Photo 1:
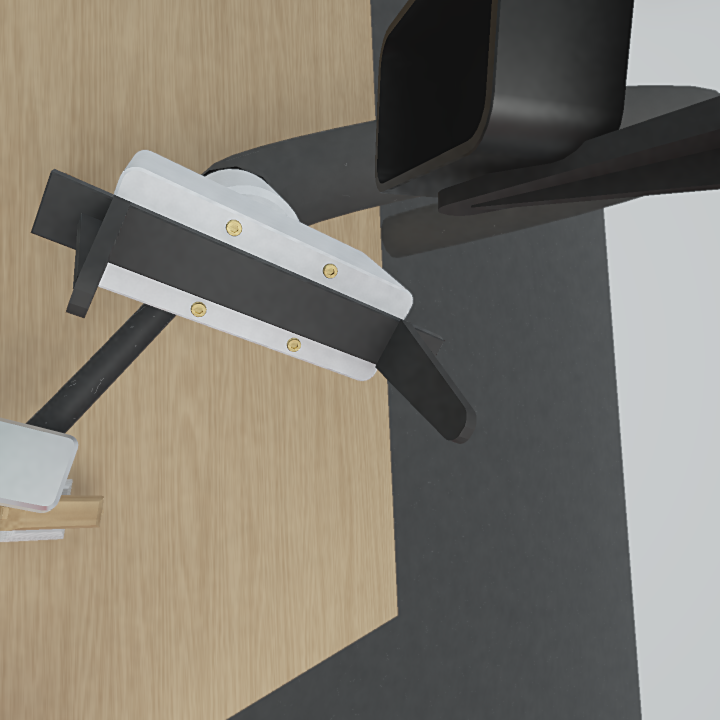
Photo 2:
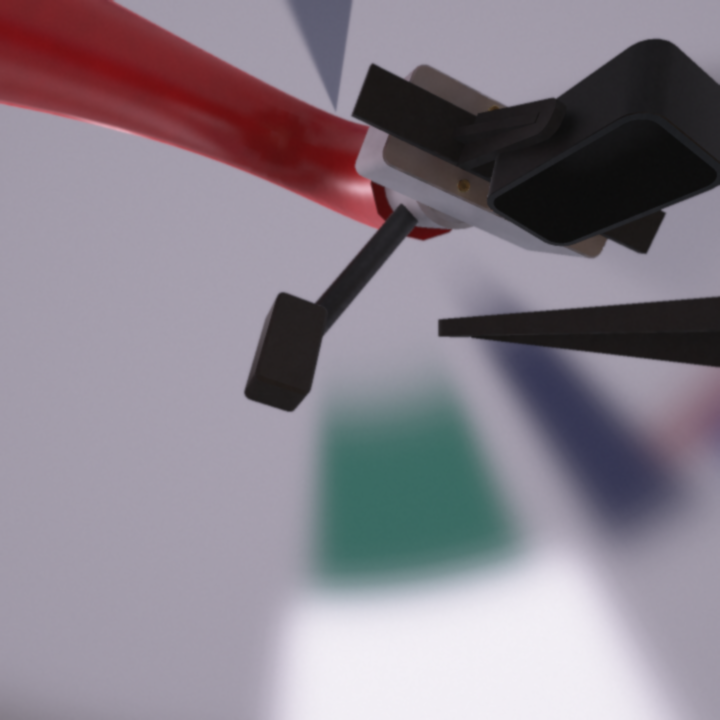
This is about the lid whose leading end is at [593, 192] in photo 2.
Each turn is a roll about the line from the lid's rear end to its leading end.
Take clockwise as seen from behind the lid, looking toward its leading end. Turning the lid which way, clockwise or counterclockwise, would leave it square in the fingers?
clockwise
